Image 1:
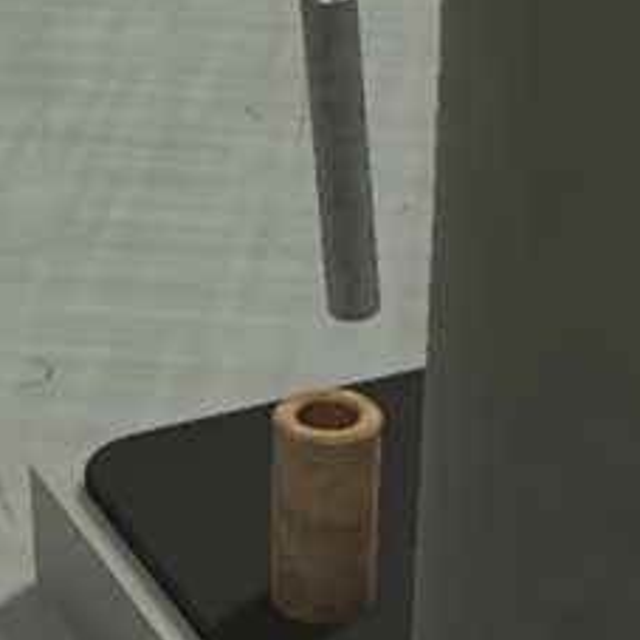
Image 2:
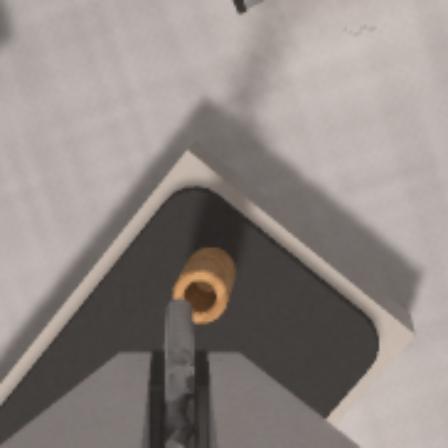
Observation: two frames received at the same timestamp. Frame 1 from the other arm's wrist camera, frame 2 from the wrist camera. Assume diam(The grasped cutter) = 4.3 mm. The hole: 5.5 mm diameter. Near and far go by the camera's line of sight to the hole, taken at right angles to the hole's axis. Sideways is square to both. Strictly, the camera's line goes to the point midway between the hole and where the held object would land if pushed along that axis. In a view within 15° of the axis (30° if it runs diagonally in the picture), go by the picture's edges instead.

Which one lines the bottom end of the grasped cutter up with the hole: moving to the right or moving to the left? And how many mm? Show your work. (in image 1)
Leading end at (354, 313), hole at (327, 412)
Gap along the axis ≈ 9.9 mm
Pushed straight in, it lands at (350, 419)
Its miss has a component of 23.3 px to the right
Scale that way ≈ 11.89 px/mm
Offset = 23.3 / 11.89 = 2.0 mm
=> Left, 2.0 mm
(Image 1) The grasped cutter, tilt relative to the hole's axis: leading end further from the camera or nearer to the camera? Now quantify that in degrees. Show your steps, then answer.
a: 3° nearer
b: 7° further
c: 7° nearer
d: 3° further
If it were straight, the grasped cutter would be seen about 63° from end-on
It's seen about 66° from end-on
Its back end leans 66 - 63 = 3° further from the camera, so its leading end points nearer to the camera
=> a
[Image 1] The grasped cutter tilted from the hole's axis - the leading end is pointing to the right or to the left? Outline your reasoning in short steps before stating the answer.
Leading end at (354, 313)
20 mm back along its center line: (334, 73)
If it were straight, that would be at (363, 77)
The difference has a component of 28.9 px to the left
At about 13.06 px/mm, that's 28.9 / 13.06 = 2.2 mm
Its back end leans asin(2.2 / 20) = 6° that way, so its leading end points to the right
=> Right
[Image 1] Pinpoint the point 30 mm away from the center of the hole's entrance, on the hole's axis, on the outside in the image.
(338, 71)
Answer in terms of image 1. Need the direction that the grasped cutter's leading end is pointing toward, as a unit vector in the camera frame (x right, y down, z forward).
[0.08, 0.87, 0.49]
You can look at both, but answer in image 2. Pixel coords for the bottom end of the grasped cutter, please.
(179, 311)
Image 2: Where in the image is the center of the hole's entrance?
(199, 297)
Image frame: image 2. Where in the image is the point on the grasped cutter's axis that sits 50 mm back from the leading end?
(179, 426)
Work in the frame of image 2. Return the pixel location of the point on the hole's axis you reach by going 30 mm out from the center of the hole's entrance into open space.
(177, 349)
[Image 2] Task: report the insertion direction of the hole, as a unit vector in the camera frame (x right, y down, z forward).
[0.12, -0.16, 0.98]
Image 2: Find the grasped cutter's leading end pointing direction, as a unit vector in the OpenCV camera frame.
[0.00, -0.17, 0.99]
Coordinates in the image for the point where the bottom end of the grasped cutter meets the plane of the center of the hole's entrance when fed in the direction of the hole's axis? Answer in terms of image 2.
(186, 295)
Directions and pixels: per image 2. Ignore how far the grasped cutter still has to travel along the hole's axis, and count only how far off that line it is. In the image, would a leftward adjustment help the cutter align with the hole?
No
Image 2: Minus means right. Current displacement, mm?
2.1 mm
